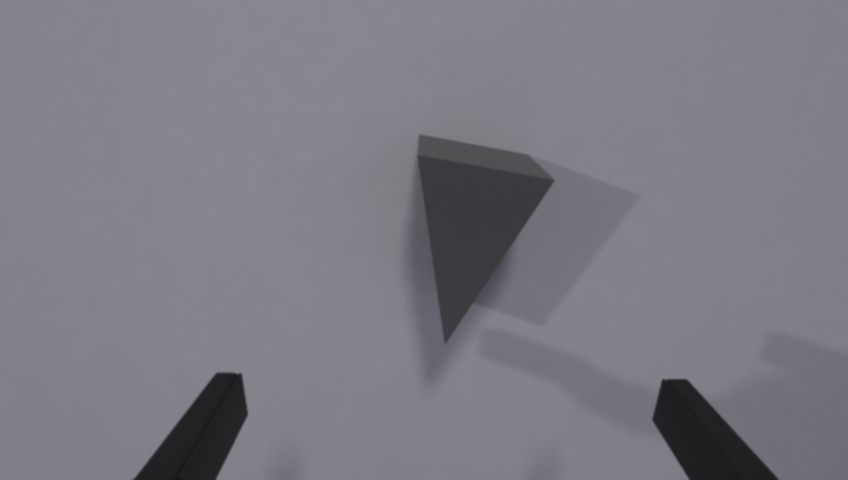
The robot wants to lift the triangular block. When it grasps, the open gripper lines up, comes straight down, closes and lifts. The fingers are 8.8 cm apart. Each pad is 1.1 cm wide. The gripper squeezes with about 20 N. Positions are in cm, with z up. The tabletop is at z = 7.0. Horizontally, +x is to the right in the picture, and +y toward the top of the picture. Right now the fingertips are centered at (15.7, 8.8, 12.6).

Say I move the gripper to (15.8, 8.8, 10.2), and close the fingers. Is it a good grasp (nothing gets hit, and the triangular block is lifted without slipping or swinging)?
No.

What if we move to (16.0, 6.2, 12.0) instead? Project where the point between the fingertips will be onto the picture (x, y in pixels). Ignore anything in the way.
(459, 466)
